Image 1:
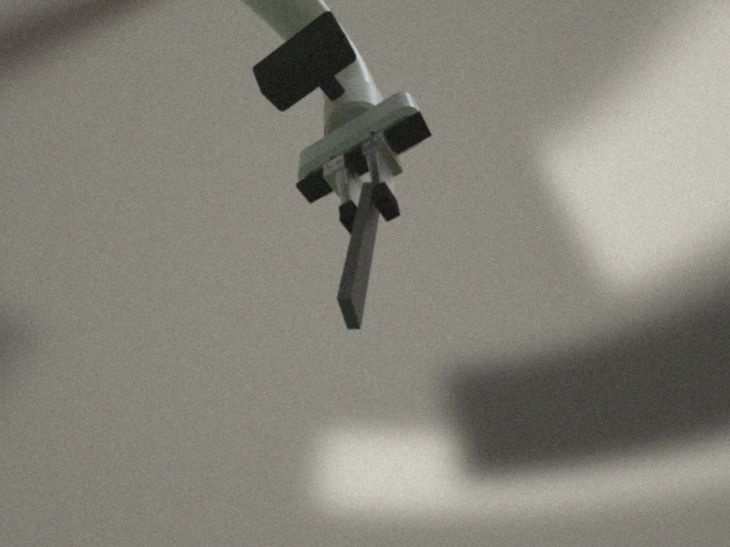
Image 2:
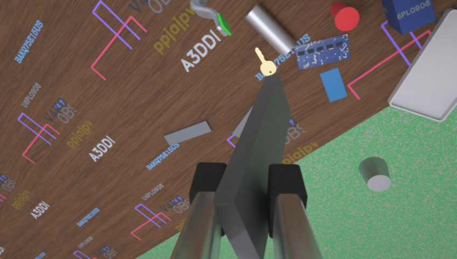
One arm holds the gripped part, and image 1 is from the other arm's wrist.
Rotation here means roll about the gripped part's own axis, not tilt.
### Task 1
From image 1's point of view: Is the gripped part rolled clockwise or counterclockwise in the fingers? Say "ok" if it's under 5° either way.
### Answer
Clockwise
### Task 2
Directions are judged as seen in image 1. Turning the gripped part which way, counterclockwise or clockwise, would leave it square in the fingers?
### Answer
Counterclockwise
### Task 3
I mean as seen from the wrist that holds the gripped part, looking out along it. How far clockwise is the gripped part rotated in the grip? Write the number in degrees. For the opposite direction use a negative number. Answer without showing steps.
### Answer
-20.5
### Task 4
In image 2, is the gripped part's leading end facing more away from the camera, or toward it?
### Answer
Away
